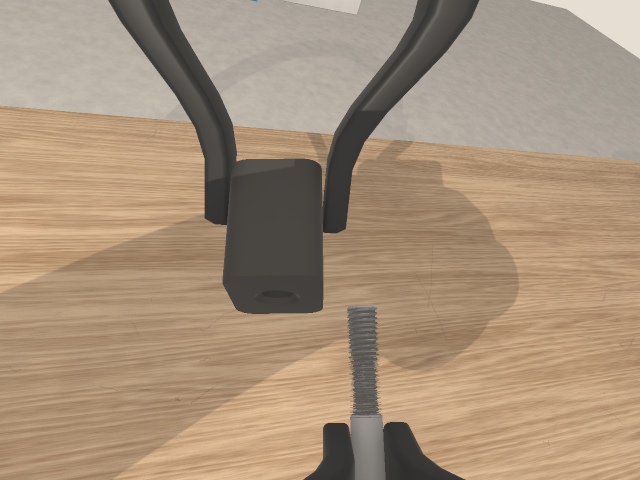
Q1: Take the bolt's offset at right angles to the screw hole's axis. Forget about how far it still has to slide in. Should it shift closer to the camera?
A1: No

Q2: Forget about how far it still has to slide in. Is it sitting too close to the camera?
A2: Yes

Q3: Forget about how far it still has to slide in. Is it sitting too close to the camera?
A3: Yes

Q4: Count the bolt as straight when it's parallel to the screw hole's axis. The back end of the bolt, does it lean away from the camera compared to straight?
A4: Yes

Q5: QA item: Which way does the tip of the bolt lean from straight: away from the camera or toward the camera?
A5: The tip leans 8° toward the camera.

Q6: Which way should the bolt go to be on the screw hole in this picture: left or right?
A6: left
